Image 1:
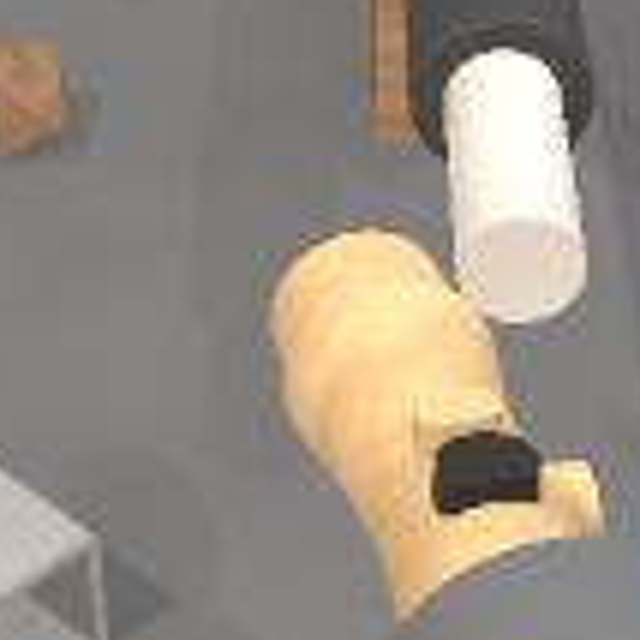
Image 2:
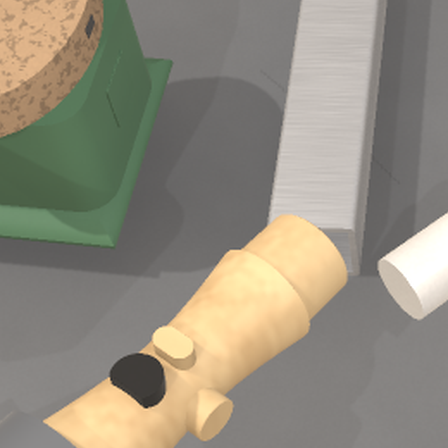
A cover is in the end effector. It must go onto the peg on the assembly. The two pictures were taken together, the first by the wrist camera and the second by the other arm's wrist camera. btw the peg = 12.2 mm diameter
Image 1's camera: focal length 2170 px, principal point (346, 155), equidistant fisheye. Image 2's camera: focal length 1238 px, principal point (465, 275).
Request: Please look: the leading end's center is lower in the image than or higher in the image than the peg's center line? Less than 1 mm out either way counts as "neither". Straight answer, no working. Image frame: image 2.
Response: Higher

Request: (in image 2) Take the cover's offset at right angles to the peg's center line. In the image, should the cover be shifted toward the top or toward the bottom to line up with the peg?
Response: Toward the bottom

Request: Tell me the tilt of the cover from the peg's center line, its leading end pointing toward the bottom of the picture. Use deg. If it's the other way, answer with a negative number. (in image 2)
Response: -9

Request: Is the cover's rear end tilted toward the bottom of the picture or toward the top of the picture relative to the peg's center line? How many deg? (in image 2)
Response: Down, 9°

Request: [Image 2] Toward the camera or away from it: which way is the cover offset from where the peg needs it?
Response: Away

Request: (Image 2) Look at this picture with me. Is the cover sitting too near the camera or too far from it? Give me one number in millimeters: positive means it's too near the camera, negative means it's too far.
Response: -6.6 mm

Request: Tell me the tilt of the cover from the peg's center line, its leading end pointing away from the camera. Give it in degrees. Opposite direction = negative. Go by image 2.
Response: 13

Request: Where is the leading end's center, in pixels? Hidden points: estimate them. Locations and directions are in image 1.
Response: (357, 310)

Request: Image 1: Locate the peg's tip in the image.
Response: (521, 270)

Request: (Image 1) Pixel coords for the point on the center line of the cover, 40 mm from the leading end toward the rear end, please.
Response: (485, 567)

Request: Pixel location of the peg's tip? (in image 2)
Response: (400, 289)

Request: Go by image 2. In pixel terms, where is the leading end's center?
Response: (311, 251)

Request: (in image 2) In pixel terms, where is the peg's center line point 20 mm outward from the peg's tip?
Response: (304, 357)

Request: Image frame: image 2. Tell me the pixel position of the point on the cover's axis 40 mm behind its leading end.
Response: (143, 410)

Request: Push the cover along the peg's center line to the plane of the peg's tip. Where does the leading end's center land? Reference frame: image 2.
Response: (344, 229)

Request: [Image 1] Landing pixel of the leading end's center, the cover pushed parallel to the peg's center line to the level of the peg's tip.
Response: (357, 263)
